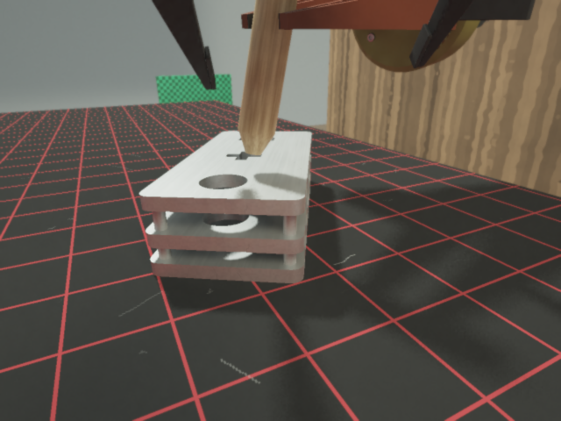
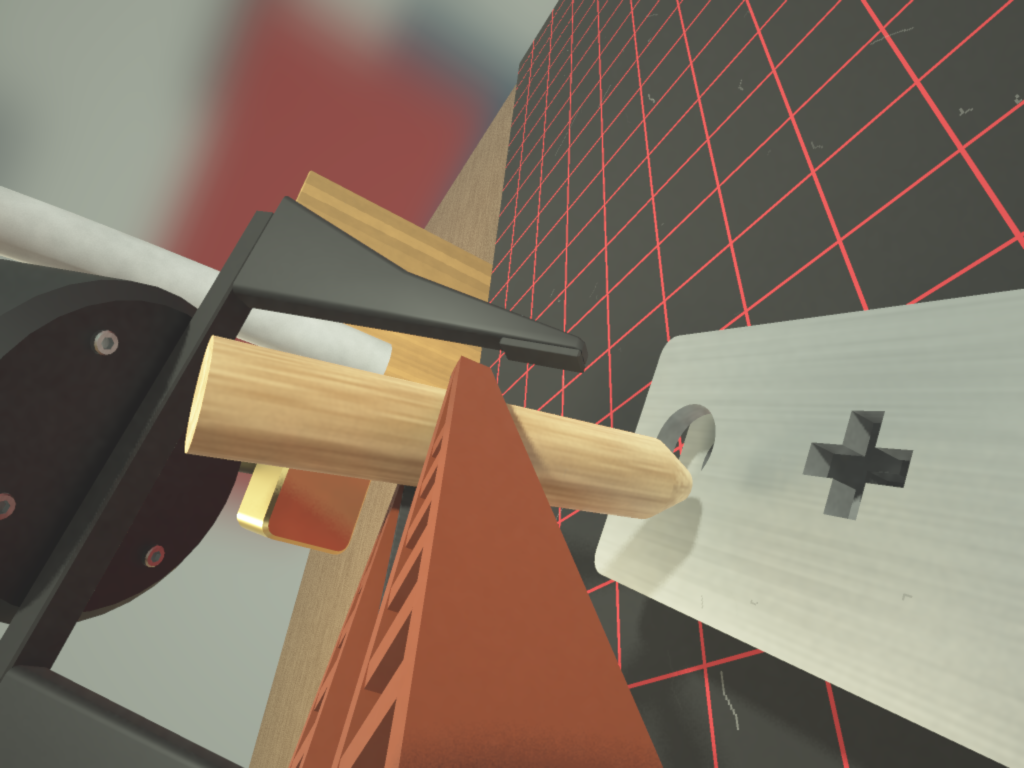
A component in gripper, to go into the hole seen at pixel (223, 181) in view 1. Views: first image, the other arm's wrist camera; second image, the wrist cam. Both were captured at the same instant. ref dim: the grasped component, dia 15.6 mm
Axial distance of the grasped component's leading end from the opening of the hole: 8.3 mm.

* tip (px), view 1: (253, 153)
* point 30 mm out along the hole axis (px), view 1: (217, 103)
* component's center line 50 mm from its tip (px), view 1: (272, 24)
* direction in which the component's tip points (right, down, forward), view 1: [-0.17, 0.94, 0.29]
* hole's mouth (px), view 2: (682, 445)
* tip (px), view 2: (679, 484)
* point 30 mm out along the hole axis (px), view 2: (572, 395)
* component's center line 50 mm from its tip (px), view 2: (451, 441)
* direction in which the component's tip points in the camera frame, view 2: [0.85, 0.20, 0.49]
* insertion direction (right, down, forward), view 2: [0.85, 0.37, 0.38]
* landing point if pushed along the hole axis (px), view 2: (710, 497)
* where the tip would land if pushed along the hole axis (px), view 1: (253, 172)

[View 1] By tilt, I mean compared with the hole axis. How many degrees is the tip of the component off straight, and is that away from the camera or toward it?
4°, toward the camera

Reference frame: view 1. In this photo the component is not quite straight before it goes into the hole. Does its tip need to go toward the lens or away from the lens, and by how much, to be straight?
Away from the lens, 4°

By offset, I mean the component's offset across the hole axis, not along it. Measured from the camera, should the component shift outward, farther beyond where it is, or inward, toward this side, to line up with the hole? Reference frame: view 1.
Inward

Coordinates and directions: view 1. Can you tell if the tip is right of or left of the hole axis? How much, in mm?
right, 13 mm

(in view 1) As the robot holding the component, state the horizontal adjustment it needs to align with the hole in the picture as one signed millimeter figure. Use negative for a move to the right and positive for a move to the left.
+13 mm

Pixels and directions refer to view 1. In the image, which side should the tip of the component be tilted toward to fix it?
Right

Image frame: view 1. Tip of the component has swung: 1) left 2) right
1
